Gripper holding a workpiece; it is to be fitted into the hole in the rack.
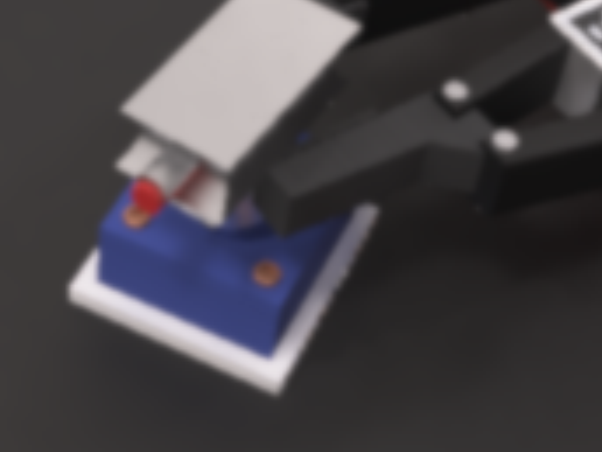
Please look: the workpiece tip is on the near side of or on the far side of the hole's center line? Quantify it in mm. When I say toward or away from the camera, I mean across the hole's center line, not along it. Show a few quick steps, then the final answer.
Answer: Tip at (226, 190), hole at (242, 199)
Gap along the axis ≈ 8.5 mm
Pushed straight in, it lands at (222, 217)
Its miss has a component of 21.4 px to the near side
Scale that way ≈ 3.67 px/mm
Offset = 21.4 / 3.67 = 5.8 mm
Answer: 5.8 mm to the near side

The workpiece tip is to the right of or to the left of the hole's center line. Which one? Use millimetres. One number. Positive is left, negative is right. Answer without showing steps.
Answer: 3.4

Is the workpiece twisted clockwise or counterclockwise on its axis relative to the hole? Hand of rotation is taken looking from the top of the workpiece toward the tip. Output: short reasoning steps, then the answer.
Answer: Across its tip, its midline runs from (193, 171) to (260, 208)
Matched to the hole, that would run from (191, 175) to (262, 205)
So it's rolled about 8° clockwise
Answer: Clockwise

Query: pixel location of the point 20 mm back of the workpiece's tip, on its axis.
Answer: (235, 122)

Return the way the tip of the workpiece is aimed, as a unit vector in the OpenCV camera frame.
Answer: [-0.05, 0.75, 0.66]

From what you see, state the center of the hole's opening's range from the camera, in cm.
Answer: 44.8 cm
